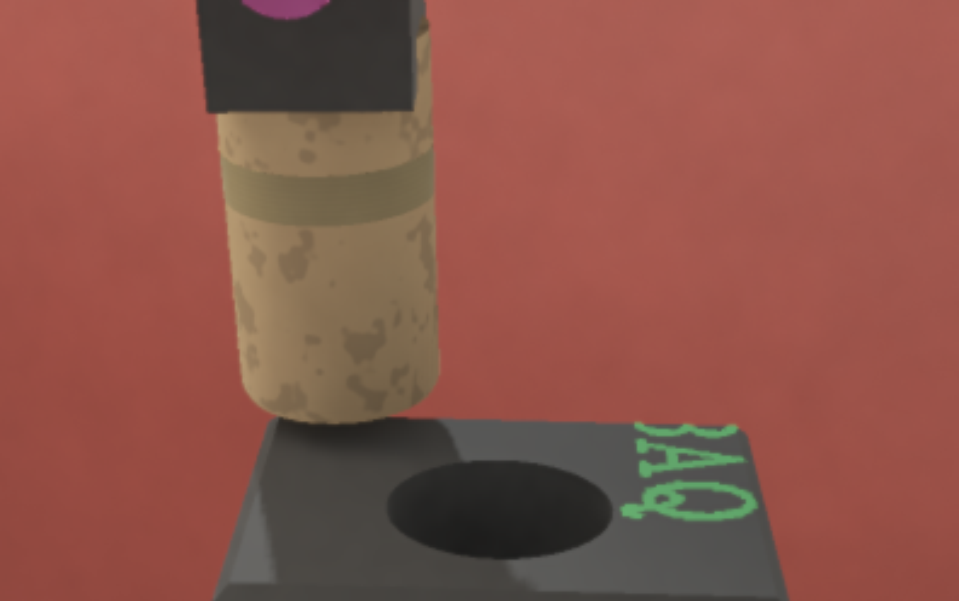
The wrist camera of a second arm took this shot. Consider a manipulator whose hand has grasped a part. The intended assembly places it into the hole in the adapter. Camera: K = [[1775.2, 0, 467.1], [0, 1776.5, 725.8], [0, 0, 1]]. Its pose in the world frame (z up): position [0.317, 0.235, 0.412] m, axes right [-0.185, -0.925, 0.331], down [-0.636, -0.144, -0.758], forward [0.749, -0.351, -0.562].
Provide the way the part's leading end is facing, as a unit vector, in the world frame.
[-0.09, -0.33, -0.94]

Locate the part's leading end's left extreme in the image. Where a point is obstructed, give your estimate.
(248, 385)

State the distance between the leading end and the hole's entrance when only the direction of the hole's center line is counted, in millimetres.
2 mm

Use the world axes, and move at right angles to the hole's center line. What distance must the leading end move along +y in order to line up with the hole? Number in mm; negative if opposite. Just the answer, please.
-7

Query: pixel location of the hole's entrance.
(499, 507)

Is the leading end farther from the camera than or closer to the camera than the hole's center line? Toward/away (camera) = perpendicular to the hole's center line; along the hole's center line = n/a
Farther

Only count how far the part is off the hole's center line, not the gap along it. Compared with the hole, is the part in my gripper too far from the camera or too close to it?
It's too far from the camera.

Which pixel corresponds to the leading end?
(341, 383)

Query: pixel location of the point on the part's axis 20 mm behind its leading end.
(324, 96)

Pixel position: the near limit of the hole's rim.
(504, 559)

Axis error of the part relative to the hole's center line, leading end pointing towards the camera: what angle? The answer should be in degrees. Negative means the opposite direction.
-2

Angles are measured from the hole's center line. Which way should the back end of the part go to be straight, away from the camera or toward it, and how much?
Away from the camera, 2 degrees.

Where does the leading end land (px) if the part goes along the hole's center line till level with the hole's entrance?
(342, 414)

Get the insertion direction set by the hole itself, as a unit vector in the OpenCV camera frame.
[-0.01, 0.84, 0.54]

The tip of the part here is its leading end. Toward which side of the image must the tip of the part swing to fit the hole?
Left

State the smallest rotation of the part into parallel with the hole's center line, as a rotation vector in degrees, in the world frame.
[2, 2, -1]
